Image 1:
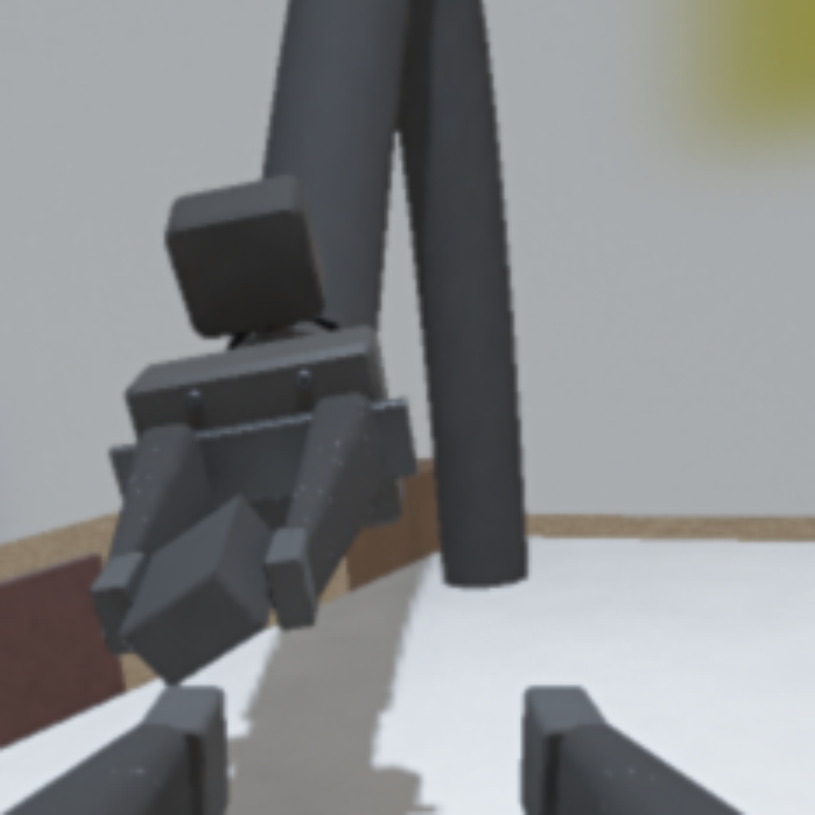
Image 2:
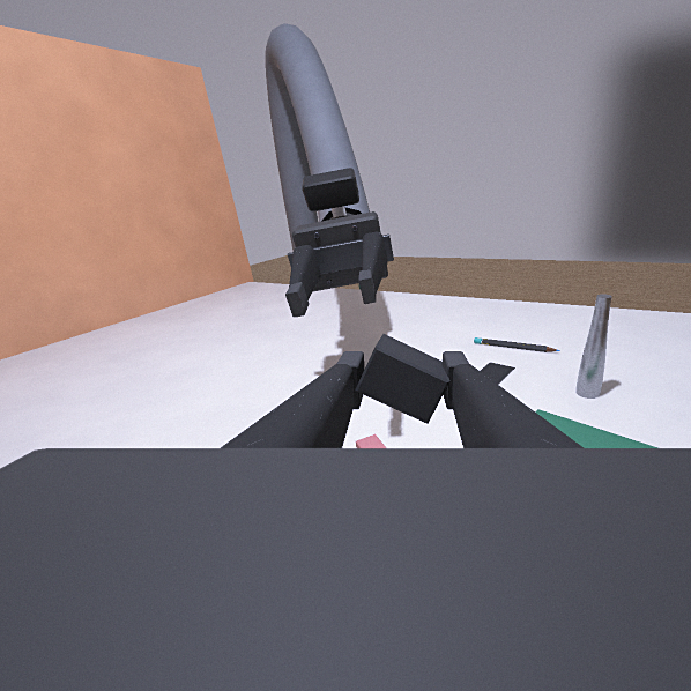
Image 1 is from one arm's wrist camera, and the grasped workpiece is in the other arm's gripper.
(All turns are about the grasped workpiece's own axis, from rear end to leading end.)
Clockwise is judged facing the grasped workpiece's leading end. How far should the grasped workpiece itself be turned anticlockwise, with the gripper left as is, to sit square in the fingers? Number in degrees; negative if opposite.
-25
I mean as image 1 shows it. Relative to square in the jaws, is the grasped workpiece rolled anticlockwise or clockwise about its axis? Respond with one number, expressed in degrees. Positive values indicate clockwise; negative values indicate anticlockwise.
-25
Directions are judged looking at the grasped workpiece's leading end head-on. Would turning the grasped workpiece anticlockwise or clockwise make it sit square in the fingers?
clockwise
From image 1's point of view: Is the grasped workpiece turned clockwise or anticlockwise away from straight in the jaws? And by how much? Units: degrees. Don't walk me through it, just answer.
anticlockwise, 25°
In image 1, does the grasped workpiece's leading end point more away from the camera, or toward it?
toward
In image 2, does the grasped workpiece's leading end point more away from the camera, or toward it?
away
